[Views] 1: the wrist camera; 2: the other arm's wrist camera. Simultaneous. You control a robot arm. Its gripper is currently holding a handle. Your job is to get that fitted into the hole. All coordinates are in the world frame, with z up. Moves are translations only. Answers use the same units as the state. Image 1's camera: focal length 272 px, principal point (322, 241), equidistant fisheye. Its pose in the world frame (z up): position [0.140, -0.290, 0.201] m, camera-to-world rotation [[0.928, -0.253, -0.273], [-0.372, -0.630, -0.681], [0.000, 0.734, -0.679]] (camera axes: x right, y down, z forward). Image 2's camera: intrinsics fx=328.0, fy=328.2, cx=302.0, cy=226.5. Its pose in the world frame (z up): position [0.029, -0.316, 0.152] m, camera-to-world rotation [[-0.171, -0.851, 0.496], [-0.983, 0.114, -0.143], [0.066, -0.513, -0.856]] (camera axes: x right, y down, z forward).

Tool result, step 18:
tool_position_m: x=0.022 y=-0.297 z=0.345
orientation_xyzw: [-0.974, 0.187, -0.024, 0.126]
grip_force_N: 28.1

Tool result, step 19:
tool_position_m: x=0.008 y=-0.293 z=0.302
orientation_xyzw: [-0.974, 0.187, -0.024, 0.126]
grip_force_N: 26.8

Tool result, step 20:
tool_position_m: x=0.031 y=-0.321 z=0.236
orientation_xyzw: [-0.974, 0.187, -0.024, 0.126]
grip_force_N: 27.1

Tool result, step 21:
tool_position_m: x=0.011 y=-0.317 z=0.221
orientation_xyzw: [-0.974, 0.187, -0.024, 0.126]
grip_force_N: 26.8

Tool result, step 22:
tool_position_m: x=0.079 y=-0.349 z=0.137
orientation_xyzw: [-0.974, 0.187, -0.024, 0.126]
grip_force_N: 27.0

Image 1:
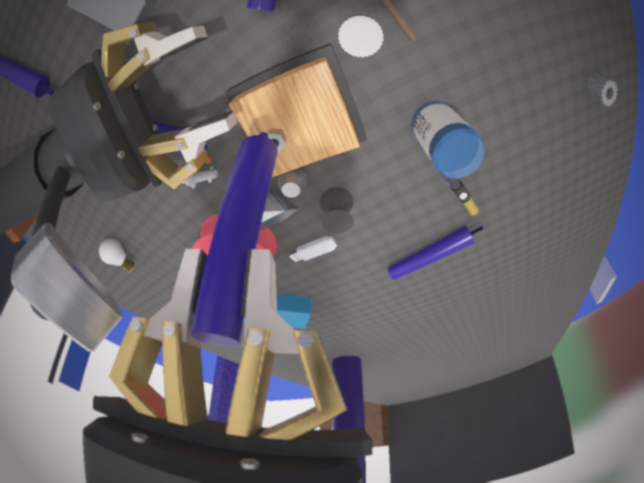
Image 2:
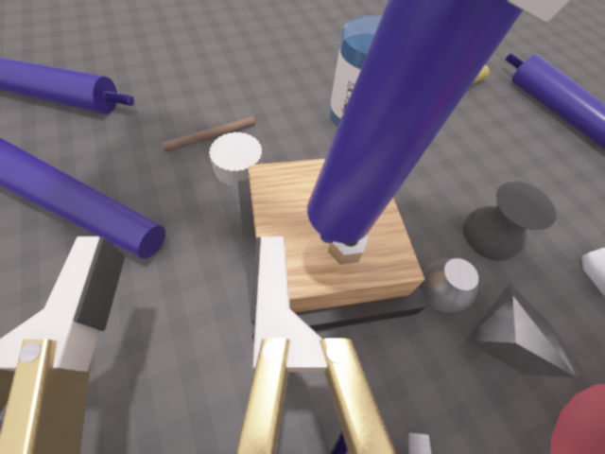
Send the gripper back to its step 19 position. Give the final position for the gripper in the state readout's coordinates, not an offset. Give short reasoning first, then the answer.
Now at x=0.079 y=-0.349 z=0.137
Move by x=-0.071 y=0.056 z=0.165
x: 0.079 - 0.071 = 0.008
y: -0.349 + 0.056 = -0.293
z: 0.137 + 0.165 = 0.302
So: x=0.008 y=-0.293 z=0.302
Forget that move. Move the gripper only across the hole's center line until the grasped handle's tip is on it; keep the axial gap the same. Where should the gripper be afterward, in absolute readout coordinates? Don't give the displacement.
x=0.080 y=-0.359 z=0.137
